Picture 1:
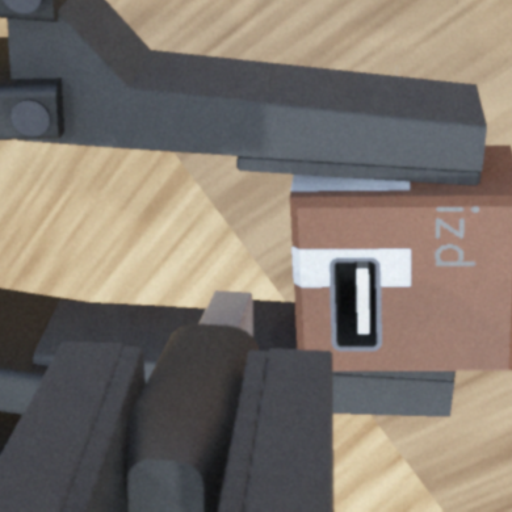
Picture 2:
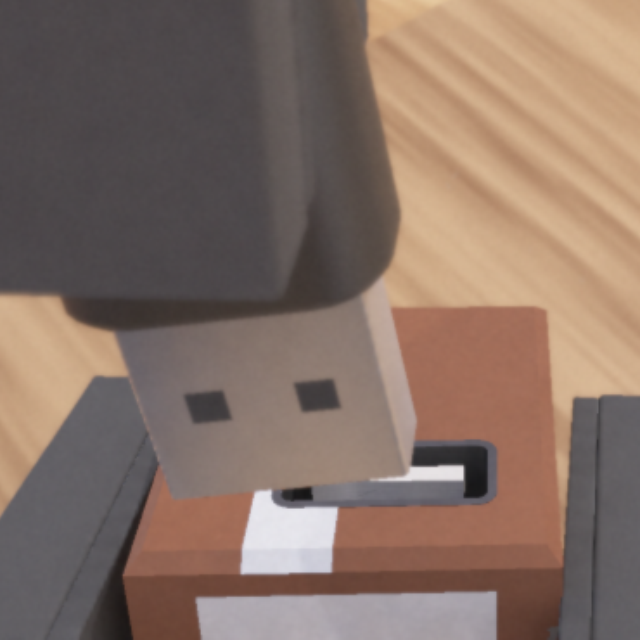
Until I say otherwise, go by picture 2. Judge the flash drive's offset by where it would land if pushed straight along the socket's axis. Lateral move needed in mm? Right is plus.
5 mm
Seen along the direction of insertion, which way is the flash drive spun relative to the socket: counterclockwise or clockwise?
It's spun clockwise.
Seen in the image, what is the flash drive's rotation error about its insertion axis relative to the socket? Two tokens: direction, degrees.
clockwise 3
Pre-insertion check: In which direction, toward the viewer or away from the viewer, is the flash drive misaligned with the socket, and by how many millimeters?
Toward the viewer, 13 mm
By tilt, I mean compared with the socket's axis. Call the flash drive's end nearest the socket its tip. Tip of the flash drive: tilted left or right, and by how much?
Right by 9°
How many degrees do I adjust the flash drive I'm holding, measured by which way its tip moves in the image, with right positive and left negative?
-9°
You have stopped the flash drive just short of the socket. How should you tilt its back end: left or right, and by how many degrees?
Right, 9°
